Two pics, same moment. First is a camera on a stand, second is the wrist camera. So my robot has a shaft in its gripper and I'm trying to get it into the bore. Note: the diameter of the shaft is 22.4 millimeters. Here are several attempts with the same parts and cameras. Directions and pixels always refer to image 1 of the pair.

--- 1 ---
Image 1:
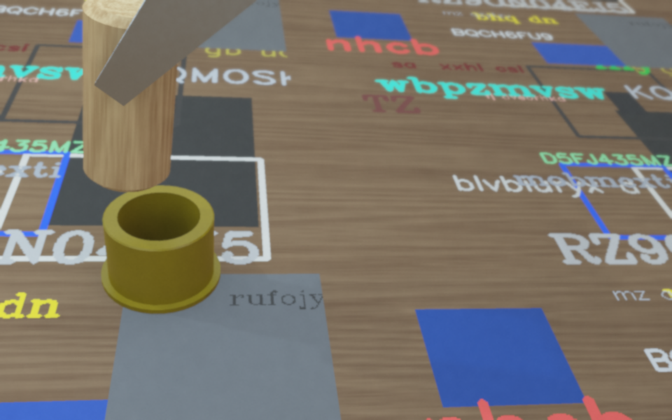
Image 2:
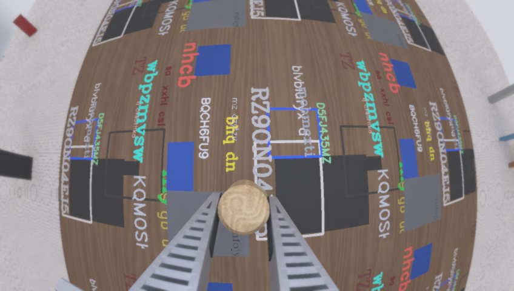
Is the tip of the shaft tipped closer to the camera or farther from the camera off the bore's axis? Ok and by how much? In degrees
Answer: 1 deg closer
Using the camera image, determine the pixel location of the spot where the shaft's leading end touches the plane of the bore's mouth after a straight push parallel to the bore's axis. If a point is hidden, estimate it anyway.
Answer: (130,219)
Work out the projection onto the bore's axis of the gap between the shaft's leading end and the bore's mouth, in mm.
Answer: 15.5

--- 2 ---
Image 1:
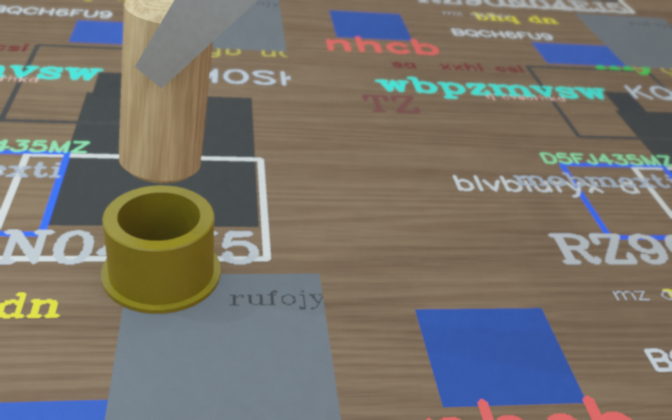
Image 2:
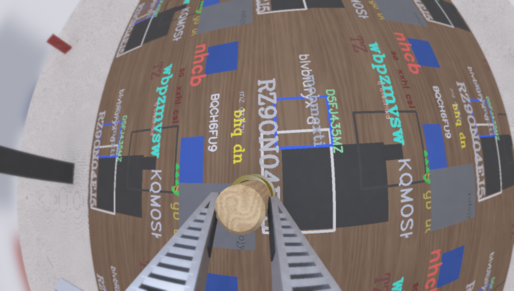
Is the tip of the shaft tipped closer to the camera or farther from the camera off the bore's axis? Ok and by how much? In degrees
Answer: 3 deg closer
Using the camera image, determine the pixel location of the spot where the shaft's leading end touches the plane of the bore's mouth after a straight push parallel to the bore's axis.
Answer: (161,201)
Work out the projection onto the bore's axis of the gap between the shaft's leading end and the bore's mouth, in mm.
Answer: 12.4

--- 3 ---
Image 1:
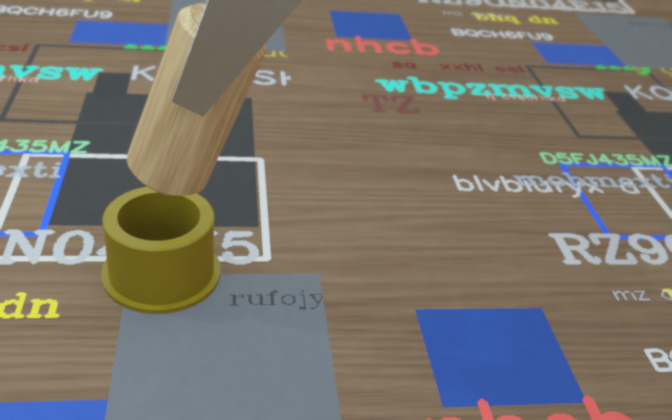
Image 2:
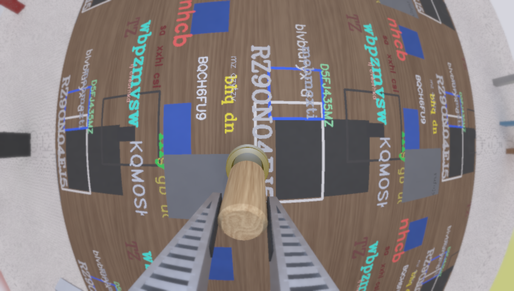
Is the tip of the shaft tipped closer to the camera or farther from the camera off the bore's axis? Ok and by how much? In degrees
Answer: 5 deg farther
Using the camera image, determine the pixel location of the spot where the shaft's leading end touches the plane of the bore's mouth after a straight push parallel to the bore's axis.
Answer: (167,215)
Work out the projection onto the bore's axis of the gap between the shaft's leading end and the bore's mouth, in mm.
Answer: 14.5
